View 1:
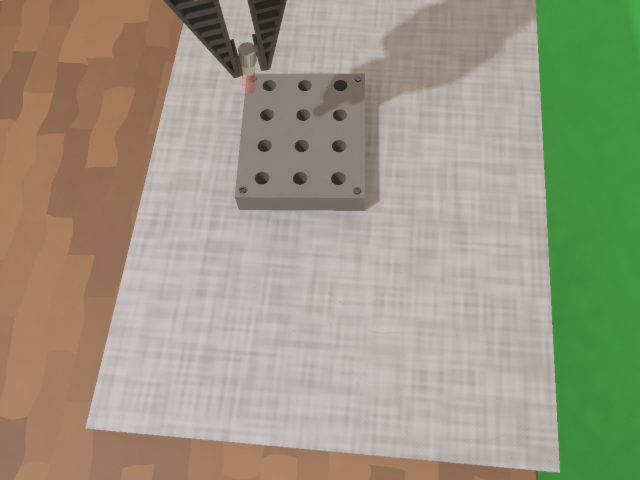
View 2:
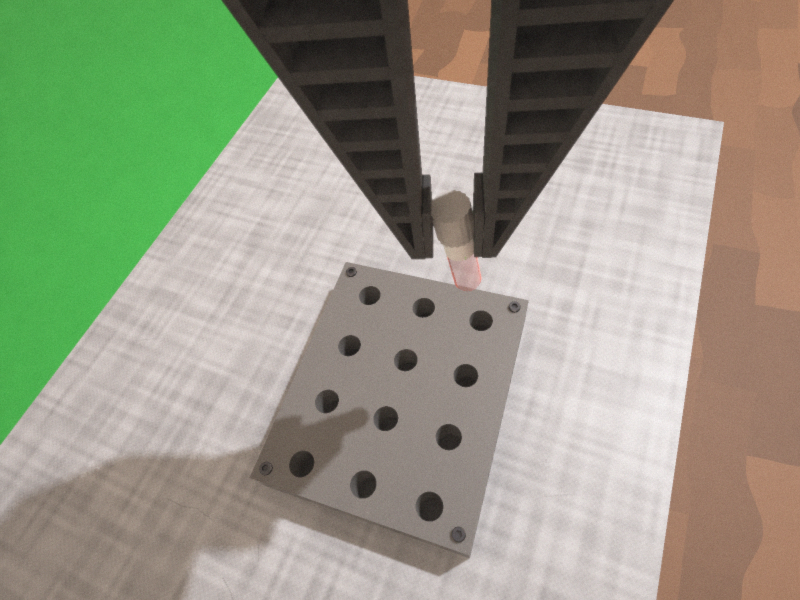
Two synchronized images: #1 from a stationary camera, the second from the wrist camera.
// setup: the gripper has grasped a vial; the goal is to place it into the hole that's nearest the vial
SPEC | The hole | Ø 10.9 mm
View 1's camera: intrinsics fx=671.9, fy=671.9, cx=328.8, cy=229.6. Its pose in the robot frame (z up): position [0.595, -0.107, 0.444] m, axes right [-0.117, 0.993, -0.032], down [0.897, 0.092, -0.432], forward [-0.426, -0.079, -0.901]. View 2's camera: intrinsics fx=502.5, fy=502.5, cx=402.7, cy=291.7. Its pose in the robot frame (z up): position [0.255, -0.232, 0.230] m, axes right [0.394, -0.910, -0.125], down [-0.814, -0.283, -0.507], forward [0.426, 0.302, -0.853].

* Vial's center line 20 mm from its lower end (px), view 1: (248, 67)
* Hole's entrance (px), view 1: (264, 145)
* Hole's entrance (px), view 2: (465, 375)
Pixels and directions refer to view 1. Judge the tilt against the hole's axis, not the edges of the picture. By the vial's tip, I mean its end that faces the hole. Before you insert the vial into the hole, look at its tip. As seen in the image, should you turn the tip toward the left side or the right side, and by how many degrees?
The right side, 6 degrees
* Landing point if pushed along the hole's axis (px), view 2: (470, 368)
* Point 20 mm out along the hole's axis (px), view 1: (261, 130)
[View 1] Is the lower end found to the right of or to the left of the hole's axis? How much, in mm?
2.1 mm left
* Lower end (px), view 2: (468, 280)
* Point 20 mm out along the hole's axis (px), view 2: (464, 357)
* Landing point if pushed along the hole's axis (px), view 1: (262, 149)
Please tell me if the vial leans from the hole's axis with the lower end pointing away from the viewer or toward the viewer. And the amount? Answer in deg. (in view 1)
0°
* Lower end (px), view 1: (248, 88)
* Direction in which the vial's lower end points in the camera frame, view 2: [0.24, 0.50, 0.83]
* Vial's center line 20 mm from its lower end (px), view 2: (458, 244)
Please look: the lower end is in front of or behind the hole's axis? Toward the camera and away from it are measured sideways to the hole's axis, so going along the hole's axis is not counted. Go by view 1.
In front
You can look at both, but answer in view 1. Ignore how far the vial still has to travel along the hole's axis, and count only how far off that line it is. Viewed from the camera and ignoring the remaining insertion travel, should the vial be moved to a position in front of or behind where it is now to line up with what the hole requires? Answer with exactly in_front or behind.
behind
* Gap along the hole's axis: 73.6 mm
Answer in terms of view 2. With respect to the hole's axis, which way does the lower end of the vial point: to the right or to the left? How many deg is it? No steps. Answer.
6° right
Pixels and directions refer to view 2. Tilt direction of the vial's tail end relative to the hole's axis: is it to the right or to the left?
Left
